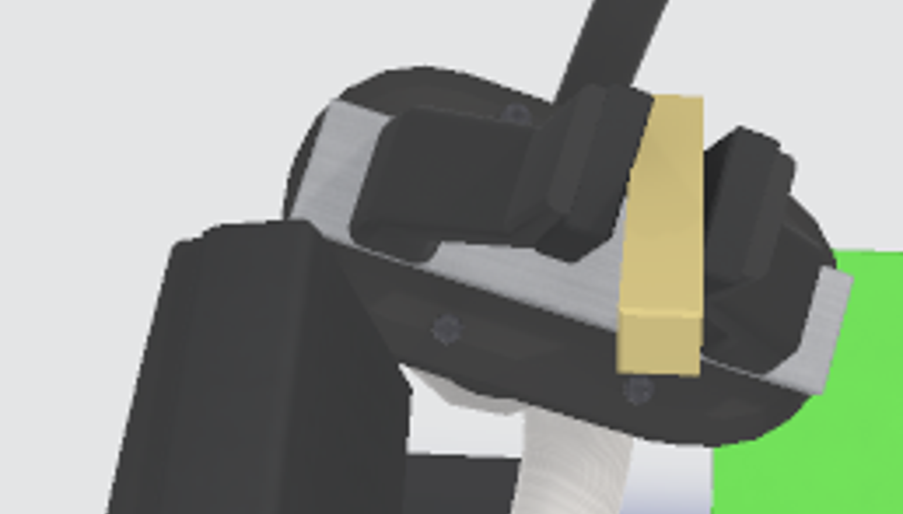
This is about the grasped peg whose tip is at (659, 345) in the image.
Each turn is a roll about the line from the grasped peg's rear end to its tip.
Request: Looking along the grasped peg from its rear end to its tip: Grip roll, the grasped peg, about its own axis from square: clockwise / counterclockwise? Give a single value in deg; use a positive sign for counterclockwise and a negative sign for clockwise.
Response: -20

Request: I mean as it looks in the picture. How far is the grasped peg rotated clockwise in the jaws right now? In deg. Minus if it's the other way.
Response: -20
